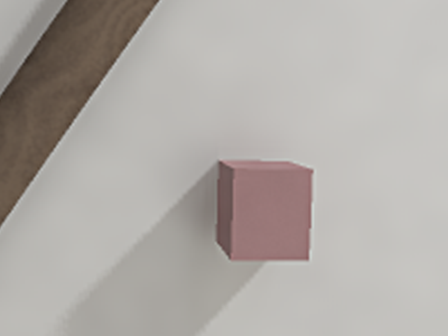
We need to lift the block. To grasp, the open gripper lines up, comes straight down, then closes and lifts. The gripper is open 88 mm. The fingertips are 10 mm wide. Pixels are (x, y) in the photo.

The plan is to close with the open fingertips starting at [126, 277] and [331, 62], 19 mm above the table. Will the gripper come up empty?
Yes
